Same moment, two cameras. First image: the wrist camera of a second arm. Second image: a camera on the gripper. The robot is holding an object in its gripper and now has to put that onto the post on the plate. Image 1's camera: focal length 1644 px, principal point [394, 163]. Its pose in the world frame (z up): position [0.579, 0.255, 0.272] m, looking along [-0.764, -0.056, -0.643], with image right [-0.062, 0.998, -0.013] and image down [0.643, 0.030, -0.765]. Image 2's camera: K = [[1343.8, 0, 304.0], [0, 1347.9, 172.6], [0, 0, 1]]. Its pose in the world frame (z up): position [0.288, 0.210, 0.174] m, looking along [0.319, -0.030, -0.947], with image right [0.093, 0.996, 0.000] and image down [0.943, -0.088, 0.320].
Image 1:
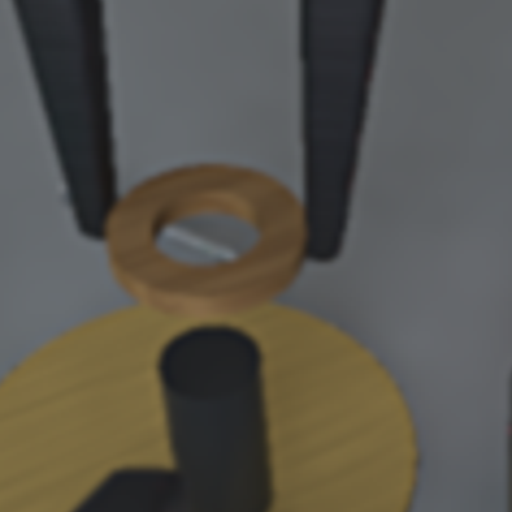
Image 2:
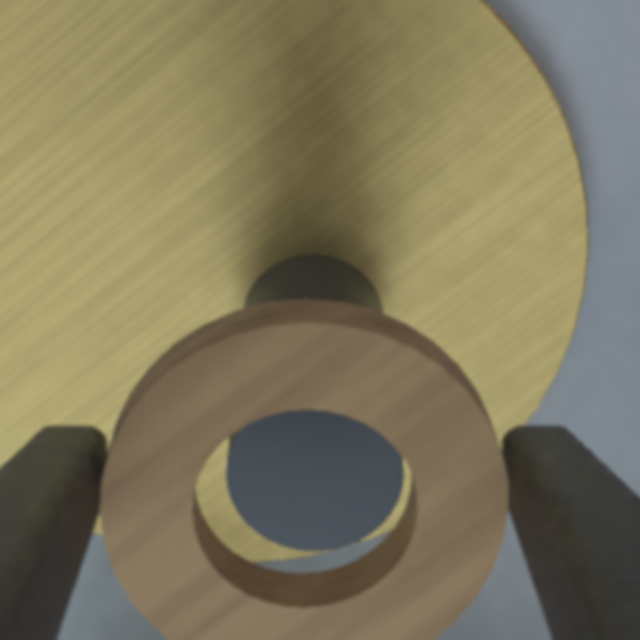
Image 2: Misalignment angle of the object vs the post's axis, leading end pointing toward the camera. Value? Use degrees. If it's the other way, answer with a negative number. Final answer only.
-0.8

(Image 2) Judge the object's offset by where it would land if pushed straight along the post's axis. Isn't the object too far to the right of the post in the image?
No

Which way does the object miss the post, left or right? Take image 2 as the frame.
left

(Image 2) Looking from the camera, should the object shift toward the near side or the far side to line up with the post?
Far side

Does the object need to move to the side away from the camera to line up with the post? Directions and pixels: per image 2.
Yes

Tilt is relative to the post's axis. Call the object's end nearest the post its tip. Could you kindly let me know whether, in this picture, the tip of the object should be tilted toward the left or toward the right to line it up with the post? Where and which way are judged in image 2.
The tip should be tilted toward the right.

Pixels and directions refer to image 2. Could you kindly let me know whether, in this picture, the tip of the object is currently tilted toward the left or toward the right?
The tip is tilted toward the left.
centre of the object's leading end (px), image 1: [208, 248]
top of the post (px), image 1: [209, 361]
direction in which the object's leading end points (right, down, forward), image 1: [-0.02, 0.77, 0.64]
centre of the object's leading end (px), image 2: [303, 479]
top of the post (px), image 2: [315, 474]
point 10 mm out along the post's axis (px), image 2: [315, 526]
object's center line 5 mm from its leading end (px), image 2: [305, 507]
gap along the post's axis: 19.0 mm
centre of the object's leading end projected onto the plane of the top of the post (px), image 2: [303, 385]
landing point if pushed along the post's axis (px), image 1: [216, 319]
